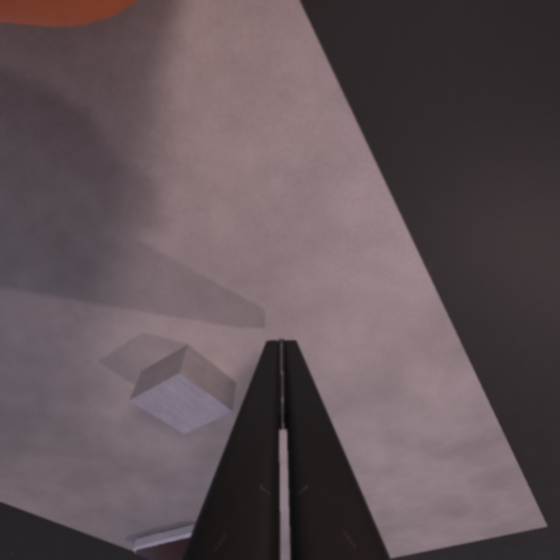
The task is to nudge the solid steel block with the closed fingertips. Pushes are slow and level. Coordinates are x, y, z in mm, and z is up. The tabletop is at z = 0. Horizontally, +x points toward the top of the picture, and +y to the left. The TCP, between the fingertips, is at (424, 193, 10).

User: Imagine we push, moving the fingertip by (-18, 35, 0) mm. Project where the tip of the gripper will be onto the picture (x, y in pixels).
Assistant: (193, 378)

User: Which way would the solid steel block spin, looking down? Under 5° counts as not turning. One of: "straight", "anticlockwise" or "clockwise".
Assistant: anticlockwise

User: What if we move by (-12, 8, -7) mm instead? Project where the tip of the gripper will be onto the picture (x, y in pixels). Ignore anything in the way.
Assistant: (261, 354)
